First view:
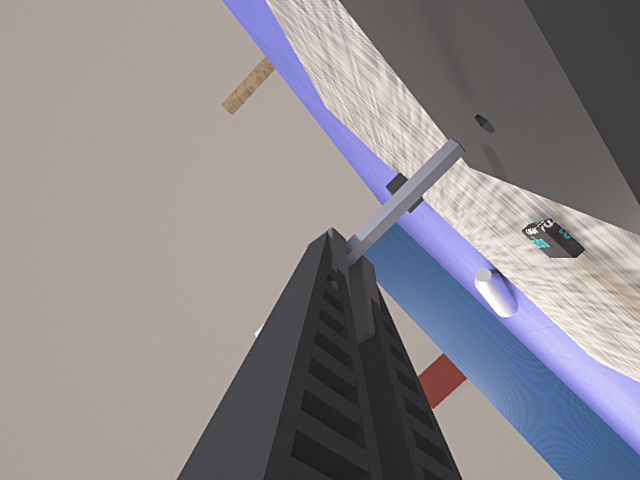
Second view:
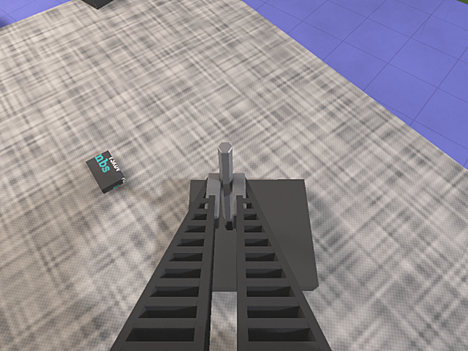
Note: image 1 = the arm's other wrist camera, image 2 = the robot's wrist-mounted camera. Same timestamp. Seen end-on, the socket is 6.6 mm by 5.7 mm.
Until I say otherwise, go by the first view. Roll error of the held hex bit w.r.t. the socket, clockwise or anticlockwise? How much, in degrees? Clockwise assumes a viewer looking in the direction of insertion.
1 deg clockwise
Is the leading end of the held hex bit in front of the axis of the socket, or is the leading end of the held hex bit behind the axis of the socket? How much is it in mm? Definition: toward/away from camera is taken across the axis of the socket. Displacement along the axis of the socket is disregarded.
3.3 mm behind
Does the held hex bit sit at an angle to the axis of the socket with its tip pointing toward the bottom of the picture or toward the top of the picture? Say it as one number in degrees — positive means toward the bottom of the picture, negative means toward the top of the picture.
0
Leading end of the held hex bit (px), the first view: (457, 145)
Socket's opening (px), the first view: (484, 124)
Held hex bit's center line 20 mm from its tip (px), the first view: (398, 204)
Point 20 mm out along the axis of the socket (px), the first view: (422, 185)
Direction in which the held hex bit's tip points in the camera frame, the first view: [0.70, -0.71, -0.11]
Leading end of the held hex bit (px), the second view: (228, 216)
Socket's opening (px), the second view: (229, 225)
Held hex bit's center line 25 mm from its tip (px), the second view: (227, 197)
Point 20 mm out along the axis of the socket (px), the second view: (229, 212)
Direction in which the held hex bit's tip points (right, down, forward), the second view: [0.00, 0.49, 0.87]
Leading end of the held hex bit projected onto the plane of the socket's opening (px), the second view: (228, 220)
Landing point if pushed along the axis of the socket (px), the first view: (478, 124)
